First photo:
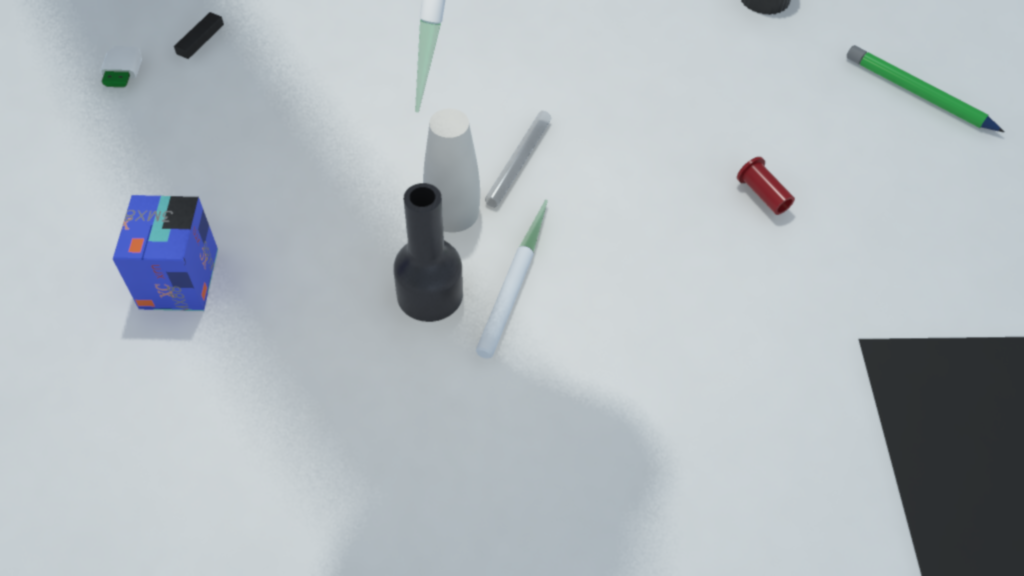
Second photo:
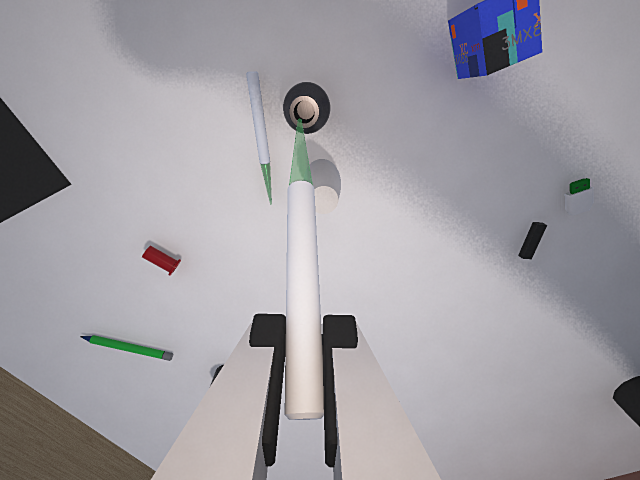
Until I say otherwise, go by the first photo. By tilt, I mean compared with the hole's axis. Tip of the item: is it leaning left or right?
Left.
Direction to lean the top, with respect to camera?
Toward the camera.
